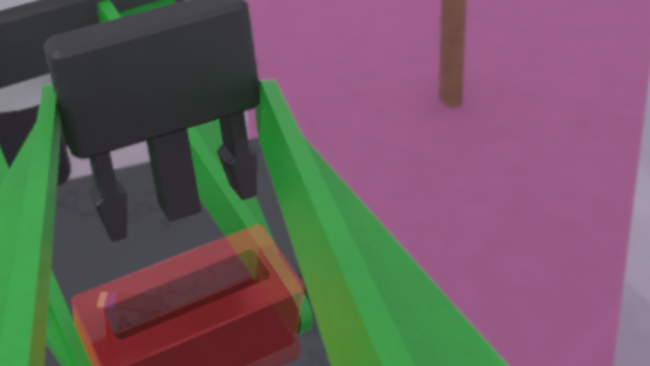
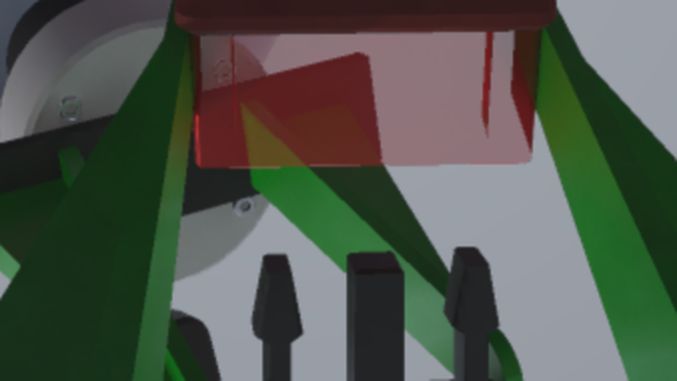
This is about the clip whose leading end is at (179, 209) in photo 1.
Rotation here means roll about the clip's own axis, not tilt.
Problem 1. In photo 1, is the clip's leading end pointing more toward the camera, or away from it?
away
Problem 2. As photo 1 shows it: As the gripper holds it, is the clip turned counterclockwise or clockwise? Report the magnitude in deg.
14° counterclockwise
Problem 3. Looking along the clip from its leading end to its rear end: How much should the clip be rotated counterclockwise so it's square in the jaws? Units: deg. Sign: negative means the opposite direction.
14
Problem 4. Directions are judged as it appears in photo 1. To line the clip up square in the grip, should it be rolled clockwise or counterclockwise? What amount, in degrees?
14° clockwise
